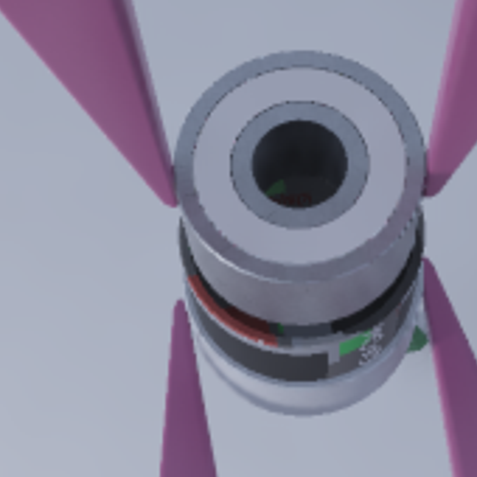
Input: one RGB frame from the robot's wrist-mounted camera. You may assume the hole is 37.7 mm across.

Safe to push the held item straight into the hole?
Yes. It's lined up and straight, so push it straight in.
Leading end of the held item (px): (300, 215)
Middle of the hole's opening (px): (301, 230)
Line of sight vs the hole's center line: 27.6°
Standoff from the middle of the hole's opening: 5.0 mm
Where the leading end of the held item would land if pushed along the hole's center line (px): (301, 230)
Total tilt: 0.0°
